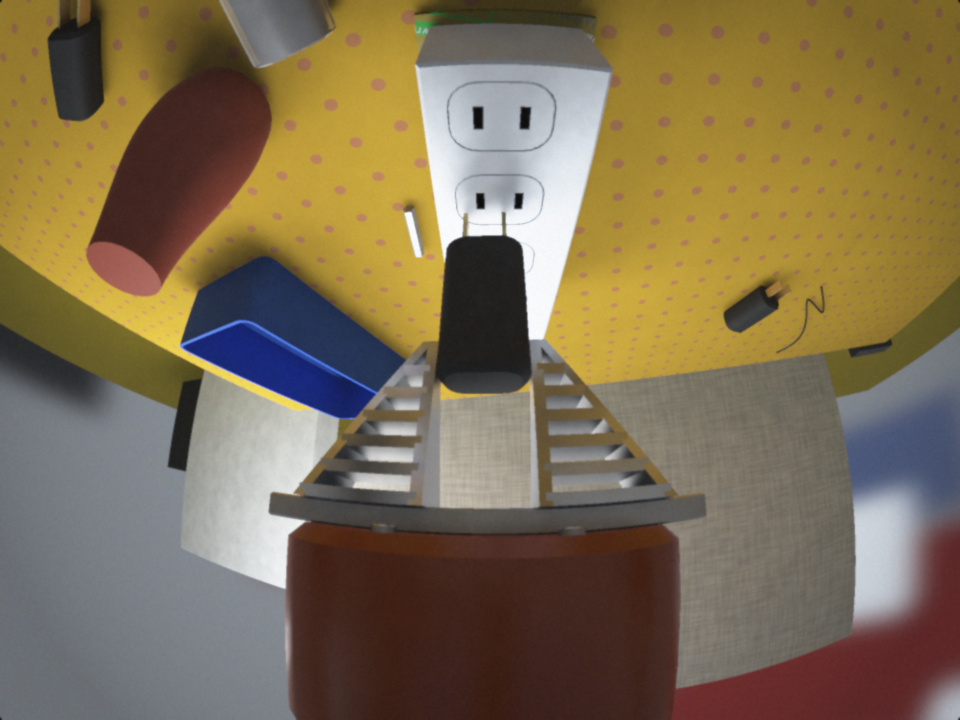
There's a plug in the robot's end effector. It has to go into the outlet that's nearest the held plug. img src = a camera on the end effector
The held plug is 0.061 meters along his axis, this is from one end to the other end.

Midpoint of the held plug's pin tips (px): (484, 218)
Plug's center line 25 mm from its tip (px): (484, 274)
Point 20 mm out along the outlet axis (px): (502, 245)
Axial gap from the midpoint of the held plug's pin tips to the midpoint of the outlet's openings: 1 mm
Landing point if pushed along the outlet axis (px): (484, 215)
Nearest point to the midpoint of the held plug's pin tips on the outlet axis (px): (499, 204)
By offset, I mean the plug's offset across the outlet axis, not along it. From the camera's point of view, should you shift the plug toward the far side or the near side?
The near side
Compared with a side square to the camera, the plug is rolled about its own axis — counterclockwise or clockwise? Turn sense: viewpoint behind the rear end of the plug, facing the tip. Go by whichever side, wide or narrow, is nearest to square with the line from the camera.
Counterclockwise
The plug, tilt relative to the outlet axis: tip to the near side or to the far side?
Far side
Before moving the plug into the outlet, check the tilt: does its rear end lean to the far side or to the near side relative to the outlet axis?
Near side
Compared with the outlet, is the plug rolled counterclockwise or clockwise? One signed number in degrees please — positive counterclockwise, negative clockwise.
2
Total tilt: 3°
